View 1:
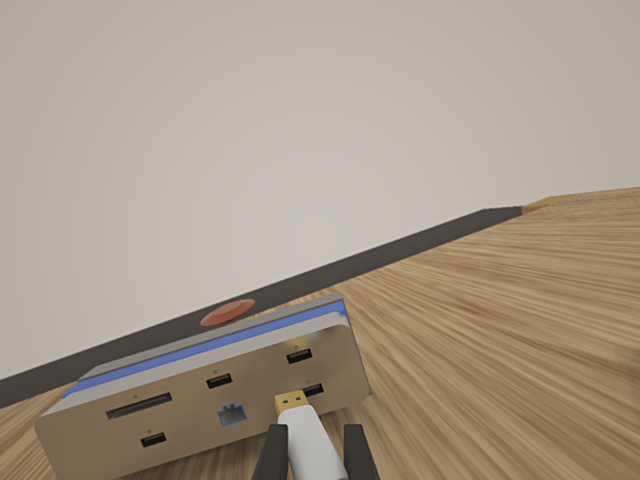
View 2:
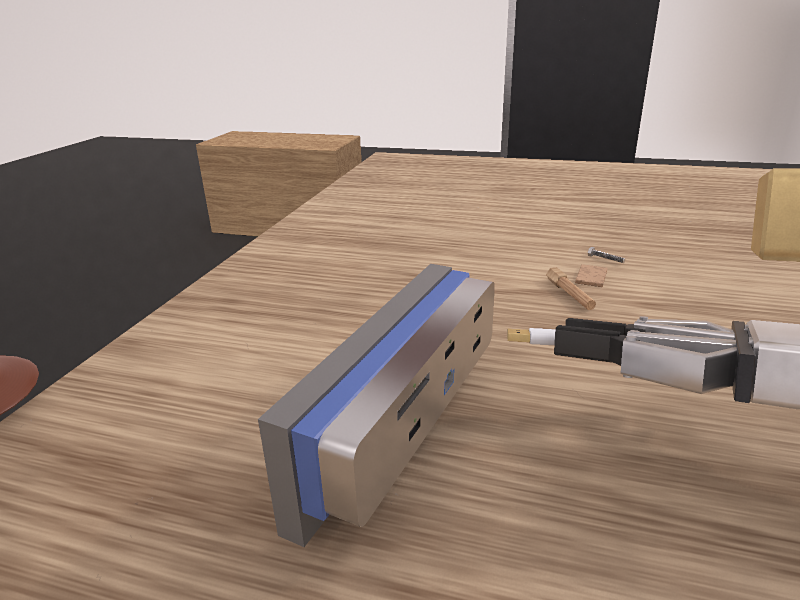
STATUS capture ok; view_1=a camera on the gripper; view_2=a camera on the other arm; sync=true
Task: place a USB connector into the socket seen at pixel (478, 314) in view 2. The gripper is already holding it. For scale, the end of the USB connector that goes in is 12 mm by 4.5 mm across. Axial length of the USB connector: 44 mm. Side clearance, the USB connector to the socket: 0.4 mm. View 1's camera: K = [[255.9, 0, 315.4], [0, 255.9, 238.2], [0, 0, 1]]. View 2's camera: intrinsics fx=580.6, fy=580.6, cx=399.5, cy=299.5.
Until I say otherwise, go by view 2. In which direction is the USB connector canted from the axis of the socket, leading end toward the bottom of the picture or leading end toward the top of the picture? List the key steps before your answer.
Leading end at (507, 334)
20 mm back along its center line: (544, 336)
If it were straight, that would be at (543, 342)
The difference has a component of 5.7 px toward the top of the picture
At about 1.84 px/mm, that's 5.7 / 1.84 = 3.1 mm
Its rear end leans asin(3.1 / 20) = 9° that way, so its leading end points toward the bottom of the picture
So: Down

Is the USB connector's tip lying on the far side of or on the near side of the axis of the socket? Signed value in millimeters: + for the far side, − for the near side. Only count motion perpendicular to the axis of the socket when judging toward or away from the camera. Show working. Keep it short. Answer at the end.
View 2: leading end at (507, 334), socket at (478, 314)
View 1: leading end at (288, 397), socket at (299, 356)
Let g be the gap along the axis, d the offset away from view 2's camera, and s the offset downward in view 2
s ≈ 7.9 mm
In view 2 it looks 18.0 mm out along the axis: 0.96 g + 0.28 d = 18.0
In view 1 it looks -3.6 mm across the axis (right is positive): 0.99 d - 0.17 s = -3.6
Solving: g = 19.4 mm, d = -2.3 mm
So: -2.3

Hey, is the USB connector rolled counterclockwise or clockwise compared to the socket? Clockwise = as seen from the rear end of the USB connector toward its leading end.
Clockwise

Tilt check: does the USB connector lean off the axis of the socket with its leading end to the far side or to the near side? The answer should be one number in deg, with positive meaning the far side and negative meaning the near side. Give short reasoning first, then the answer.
If it were straight, the USB connector would be seen about 77° from end-on
It's seen about 93° from end-on
Its rear end leans 93 - 77 = 16° to the far side, so its leading end points to the near side
So: -16

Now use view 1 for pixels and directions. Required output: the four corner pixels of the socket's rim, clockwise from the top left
(285, 355), (309, 347), (313, 357), (288, 364)

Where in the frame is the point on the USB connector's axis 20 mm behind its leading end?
(302, 430)

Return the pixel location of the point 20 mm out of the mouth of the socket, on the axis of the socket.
(297, 382)

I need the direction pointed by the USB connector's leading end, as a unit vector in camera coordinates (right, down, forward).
[-0.34, -0.01, 0.94]

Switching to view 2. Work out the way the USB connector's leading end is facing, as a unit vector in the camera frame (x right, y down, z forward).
[-0.99, -0.05, 0.13]

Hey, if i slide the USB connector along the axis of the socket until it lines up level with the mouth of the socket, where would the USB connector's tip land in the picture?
(474, 327)

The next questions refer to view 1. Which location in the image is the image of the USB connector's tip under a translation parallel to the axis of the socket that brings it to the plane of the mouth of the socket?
(291, 369)
